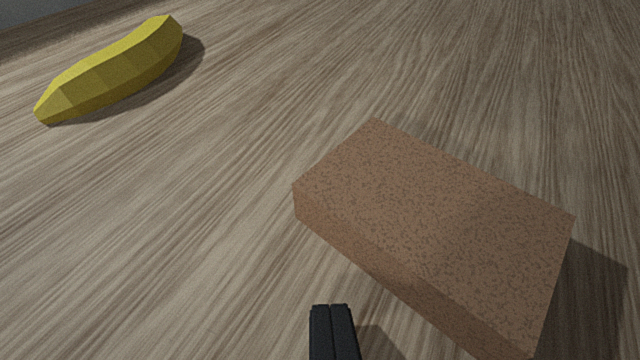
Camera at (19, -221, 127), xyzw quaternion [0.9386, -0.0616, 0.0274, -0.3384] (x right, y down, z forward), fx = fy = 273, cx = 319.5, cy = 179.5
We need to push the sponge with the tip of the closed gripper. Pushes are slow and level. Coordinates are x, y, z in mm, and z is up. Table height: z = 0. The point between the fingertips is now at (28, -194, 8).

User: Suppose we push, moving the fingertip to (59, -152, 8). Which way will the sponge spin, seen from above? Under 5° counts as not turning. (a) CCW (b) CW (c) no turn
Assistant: b

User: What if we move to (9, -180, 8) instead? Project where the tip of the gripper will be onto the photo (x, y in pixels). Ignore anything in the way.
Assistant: (280, 287)

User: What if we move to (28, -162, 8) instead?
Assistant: (319, 243)

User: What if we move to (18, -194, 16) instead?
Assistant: (303, 315)

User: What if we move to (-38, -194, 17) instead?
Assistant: (144, 337)
